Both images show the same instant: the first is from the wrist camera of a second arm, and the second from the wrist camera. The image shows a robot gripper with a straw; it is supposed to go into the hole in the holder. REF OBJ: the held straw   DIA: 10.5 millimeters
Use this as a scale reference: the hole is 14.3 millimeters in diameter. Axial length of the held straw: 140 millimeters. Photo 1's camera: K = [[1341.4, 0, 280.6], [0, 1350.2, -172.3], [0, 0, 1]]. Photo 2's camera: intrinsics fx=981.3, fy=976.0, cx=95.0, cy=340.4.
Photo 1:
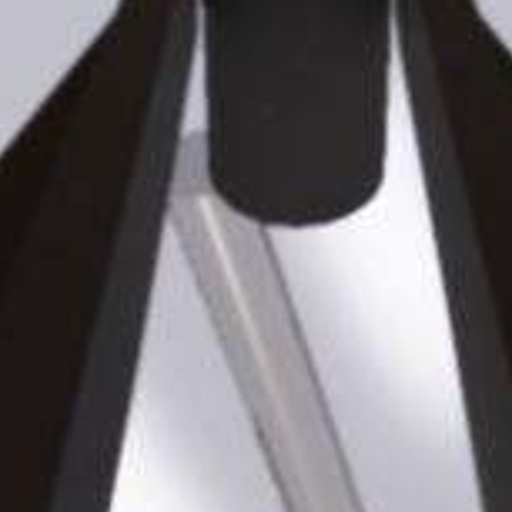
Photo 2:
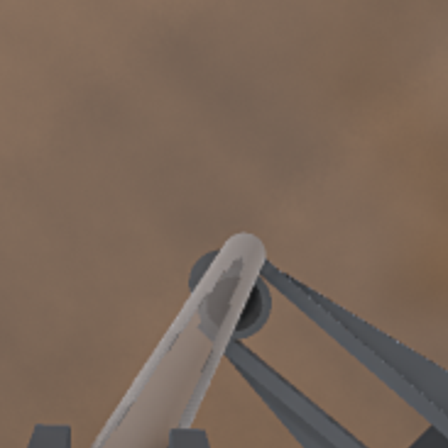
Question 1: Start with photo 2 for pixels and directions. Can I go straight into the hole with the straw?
Not yet. Tilt the straw's tail end 13° to the right and 5° toward the top of the picture, pivoting on its tip. Move the straw 13.8 mm toward the bottom of the picture. Then push it straight in.
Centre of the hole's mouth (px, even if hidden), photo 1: (297, 165)
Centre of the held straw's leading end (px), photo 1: (197, 163)
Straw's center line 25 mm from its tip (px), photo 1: (249, 306)
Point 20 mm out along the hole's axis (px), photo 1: (297, 307)
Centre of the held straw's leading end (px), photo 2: (244, 253)
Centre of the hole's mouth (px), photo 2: (234, 304)
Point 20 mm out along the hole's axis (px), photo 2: (243, 319)
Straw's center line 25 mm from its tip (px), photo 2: (230, 278)
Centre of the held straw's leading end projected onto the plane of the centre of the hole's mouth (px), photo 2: (241, 250)
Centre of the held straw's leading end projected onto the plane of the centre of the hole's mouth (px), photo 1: (195, 116)
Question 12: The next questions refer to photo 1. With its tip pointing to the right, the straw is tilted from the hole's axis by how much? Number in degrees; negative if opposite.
-13
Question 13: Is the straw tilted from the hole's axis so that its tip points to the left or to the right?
Left
